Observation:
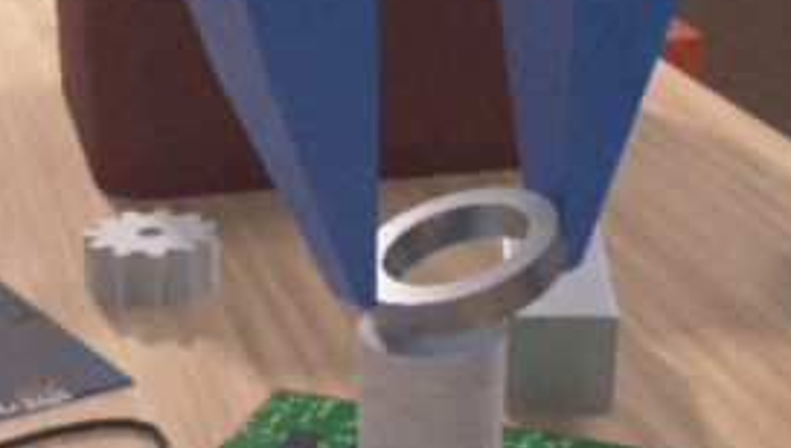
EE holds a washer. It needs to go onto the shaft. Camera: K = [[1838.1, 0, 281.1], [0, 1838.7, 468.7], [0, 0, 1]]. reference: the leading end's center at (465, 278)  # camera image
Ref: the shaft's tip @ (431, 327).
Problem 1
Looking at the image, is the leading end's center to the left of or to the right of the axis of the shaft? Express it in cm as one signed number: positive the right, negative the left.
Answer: +0.5
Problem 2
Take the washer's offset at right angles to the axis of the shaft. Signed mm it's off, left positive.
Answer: -5 mm
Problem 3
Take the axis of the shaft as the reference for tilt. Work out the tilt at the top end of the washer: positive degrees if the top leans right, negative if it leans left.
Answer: -16°
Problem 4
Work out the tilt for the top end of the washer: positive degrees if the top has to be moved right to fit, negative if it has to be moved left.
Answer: +16°
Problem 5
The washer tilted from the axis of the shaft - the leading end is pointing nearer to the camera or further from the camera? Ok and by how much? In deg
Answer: 9° further
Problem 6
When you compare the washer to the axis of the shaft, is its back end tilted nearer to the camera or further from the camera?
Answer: nearer
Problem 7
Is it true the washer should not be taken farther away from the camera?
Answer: Yes
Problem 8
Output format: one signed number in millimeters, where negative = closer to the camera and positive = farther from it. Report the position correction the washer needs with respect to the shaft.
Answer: -5
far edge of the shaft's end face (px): (432, 299)
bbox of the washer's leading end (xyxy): [366, 222, 567, 339]
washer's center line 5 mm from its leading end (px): (456, 250)
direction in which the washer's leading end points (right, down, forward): [0.31, 0.78, 0.54]
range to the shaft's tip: 27.2 cm
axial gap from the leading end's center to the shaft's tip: 0.6 cm
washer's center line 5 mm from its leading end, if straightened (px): (466, 246)
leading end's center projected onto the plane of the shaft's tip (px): (464, 315)
